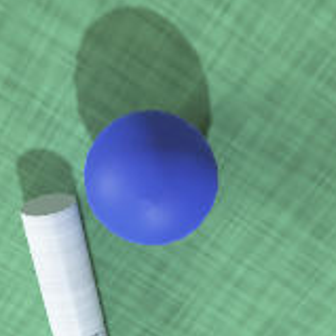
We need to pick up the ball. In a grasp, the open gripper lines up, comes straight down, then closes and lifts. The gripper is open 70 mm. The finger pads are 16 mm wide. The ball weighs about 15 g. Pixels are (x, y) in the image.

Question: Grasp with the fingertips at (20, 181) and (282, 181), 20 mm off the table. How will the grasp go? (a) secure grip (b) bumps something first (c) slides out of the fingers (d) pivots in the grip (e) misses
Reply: a
